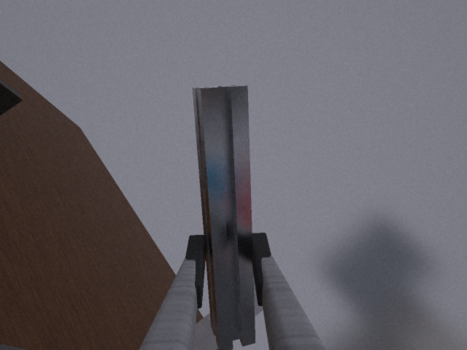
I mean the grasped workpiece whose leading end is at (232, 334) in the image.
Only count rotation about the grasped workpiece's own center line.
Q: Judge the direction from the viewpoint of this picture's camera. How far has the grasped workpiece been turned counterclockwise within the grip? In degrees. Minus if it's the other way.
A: +15
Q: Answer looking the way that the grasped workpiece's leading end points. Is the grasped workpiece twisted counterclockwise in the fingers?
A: Yes
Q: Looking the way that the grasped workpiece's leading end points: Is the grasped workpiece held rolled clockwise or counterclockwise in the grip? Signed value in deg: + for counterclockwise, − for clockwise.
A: +15
